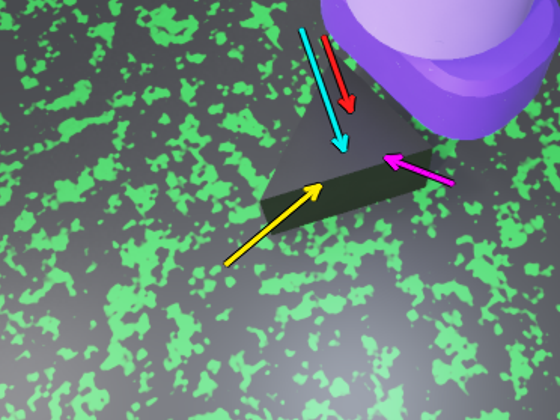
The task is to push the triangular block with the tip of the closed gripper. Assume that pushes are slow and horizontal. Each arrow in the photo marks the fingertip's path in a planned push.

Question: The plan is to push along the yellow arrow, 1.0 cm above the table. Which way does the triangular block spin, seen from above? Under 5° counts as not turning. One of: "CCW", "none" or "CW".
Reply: none

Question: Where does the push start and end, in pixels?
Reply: From [226, 263] to [319, 186]
